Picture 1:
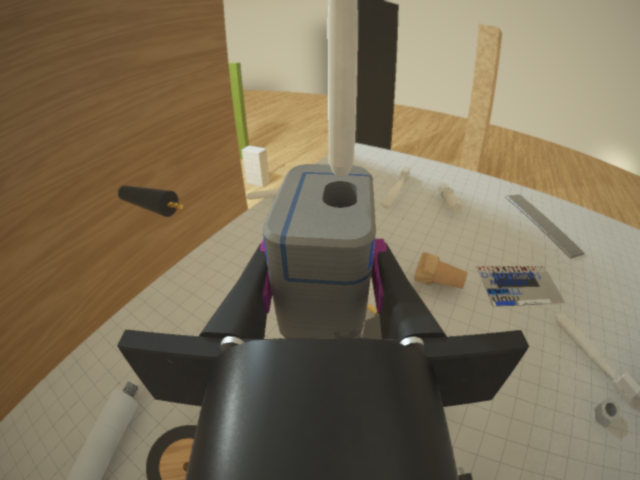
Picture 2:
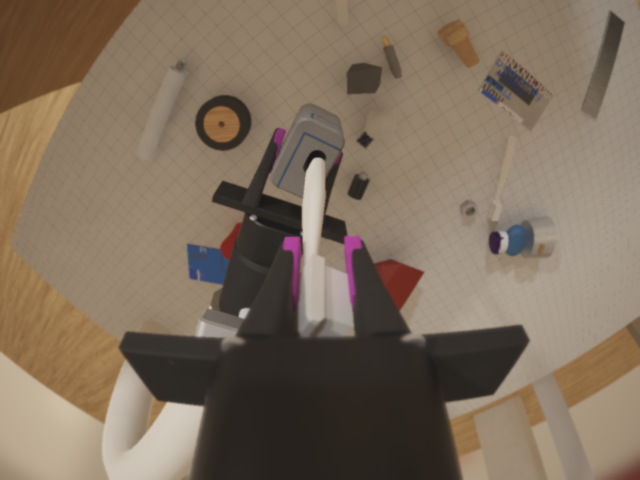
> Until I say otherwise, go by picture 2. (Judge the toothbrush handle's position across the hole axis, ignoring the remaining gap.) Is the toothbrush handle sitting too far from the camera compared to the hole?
No

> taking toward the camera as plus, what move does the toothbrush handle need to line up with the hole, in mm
-1 mm

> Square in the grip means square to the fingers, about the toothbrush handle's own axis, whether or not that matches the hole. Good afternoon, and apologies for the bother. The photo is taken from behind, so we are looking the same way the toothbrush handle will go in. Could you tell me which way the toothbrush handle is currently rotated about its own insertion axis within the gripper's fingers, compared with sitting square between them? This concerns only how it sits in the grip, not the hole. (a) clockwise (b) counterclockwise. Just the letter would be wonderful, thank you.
a

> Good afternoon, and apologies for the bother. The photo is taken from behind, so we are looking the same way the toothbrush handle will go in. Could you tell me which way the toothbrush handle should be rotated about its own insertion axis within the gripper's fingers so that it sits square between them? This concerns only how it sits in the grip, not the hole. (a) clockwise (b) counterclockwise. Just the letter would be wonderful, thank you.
b

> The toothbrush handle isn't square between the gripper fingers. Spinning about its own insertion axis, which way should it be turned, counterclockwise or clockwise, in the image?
counterclockwise
